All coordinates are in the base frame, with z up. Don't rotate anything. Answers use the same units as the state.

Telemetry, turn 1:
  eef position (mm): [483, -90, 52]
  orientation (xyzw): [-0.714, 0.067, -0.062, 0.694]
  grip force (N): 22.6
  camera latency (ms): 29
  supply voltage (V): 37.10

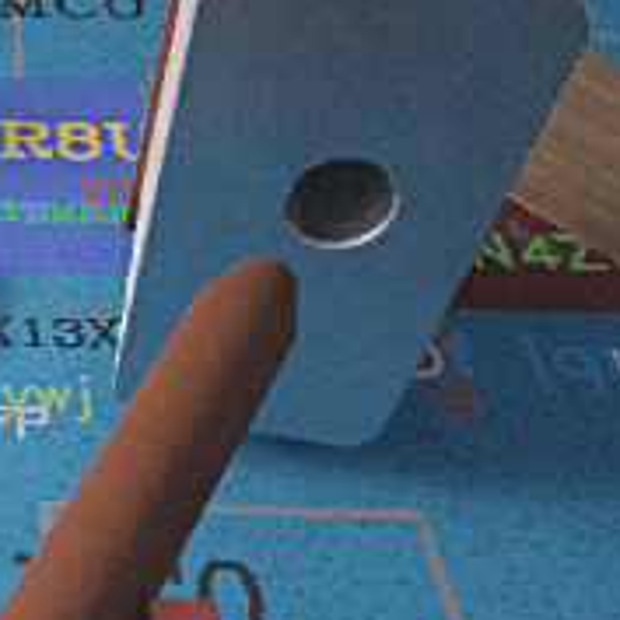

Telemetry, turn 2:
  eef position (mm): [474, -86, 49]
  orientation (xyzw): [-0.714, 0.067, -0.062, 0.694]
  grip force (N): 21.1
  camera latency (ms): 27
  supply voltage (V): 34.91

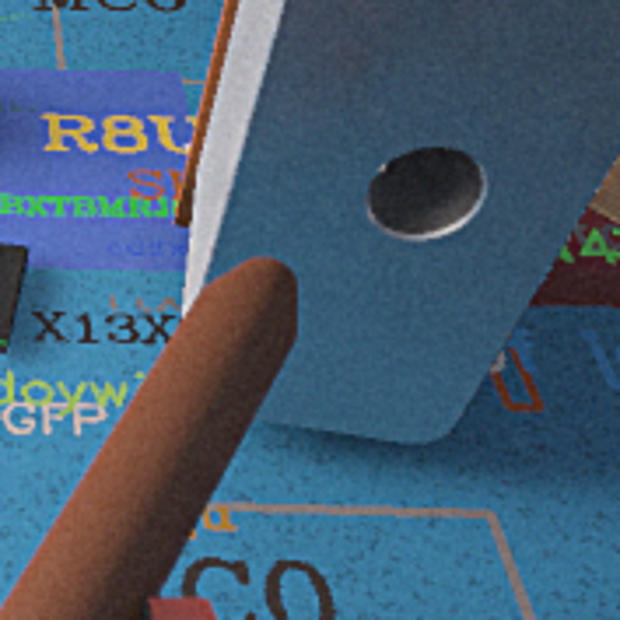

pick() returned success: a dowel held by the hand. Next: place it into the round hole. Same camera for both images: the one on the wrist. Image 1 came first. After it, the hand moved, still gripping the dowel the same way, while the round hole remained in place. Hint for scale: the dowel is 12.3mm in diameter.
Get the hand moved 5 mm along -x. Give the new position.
[469, -86, 49]
